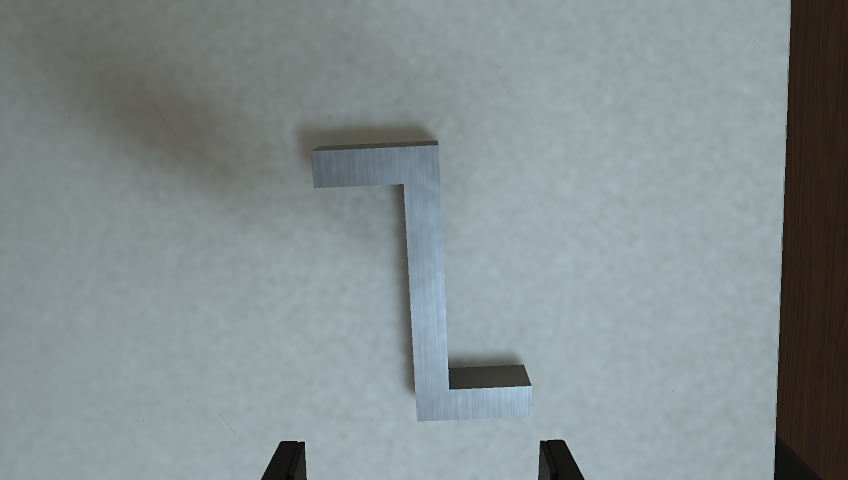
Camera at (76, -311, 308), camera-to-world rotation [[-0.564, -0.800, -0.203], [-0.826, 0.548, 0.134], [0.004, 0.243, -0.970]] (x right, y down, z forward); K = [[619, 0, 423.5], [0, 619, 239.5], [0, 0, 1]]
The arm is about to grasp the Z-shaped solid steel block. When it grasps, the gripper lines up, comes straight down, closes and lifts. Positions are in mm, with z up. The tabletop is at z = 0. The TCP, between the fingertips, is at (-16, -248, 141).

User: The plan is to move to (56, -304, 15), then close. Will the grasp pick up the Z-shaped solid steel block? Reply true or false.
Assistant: false
